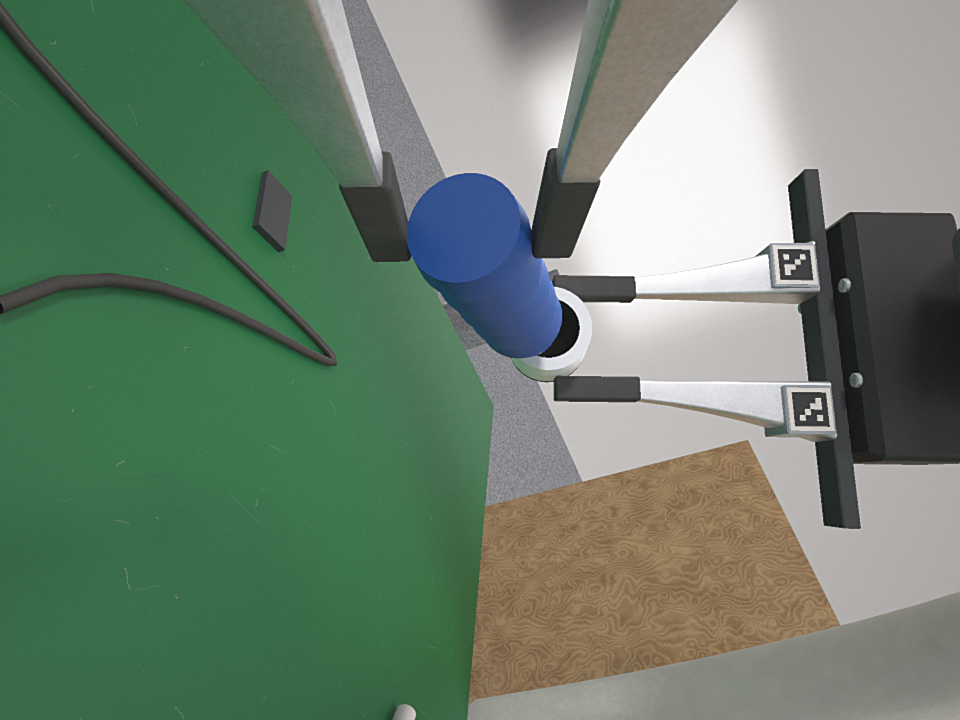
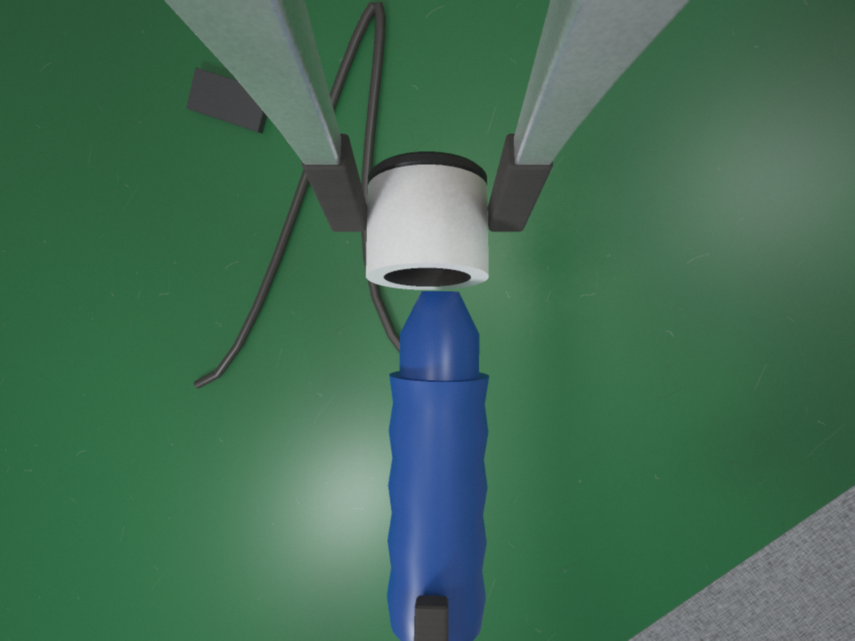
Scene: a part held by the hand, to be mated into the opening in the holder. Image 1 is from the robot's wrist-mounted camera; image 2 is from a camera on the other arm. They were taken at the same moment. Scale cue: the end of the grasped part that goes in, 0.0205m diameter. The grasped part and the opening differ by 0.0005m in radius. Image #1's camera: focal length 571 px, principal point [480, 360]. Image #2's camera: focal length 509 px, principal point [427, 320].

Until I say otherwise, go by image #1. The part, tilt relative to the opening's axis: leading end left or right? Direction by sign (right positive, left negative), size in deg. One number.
+9
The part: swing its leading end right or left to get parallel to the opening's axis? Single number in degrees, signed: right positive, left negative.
-9
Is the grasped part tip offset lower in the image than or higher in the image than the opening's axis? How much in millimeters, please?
3.2 mm lower
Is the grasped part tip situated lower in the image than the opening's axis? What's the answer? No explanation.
yes
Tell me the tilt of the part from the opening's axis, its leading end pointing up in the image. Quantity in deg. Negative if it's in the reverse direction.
-1
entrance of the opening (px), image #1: [548, 327]
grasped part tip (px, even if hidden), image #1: [531, 335]
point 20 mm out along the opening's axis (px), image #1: [550, 310]
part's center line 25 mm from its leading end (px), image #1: [518, 314]
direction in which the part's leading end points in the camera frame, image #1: [0.25, 0.21, 0.95]
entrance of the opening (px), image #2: [427, 277]
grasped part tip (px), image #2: [440, 291]
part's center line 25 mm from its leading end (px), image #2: [438, 388]
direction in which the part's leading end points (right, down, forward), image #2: [0.01, -1.00, -0.02]
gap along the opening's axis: 2.3 mm
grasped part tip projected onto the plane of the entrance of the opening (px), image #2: [440, 283]
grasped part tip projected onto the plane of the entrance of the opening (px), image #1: [531, 337]
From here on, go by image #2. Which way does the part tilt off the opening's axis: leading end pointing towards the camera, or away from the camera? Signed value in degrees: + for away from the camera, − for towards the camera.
-9
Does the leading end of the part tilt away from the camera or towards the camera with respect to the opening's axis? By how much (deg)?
9° towards
